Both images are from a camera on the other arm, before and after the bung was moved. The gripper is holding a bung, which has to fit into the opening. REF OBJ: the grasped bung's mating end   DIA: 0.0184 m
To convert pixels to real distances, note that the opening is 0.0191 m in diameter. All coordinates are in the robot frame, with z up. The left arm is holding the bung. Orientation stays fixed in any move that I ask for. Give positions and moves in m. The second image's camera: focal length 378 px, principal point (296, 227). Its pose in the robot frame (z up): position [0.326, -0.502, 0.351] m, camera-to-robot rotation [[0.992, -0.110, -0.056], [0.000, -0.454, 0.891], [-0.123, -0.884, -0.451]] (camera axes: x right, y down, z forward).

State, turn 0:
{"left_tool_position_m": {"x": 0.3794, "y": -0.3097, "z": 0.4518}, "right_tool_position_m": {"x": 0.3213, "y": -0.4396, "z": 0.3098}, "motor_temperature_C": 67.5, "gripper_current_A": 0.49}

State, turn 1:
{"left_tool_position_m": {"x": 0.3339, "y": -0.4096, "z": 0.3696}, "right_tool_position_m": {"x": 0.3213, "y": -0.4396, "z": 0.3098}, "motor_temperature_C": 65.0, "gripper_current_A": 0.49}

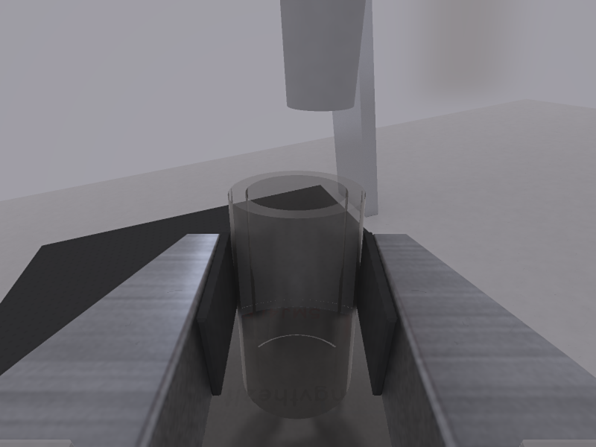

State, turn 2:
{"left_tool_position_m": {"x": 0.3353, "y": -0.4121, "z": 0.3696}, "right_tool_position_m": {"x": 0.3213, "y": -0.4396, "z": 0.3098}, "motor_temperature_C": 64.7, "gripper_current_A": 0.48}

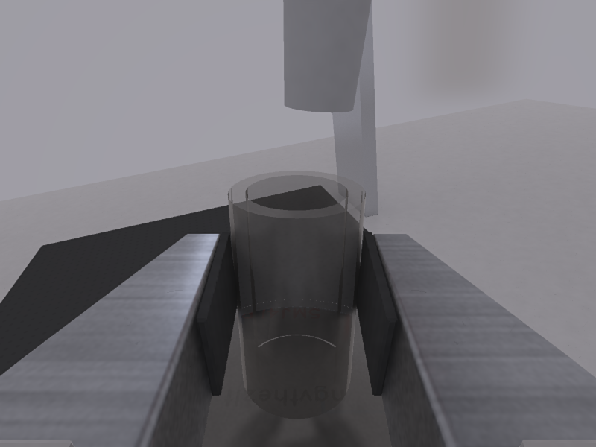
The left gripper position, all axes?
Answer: {"x": 0.3353, "y": -0.4121, "z": 0.3696}
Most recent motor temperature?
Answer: 64.7 C
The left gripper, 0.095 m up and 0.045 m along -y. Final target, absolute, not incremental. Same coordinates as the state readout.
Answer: {"x": 0.3353, "y": -0.4571, "z": 0.4646}
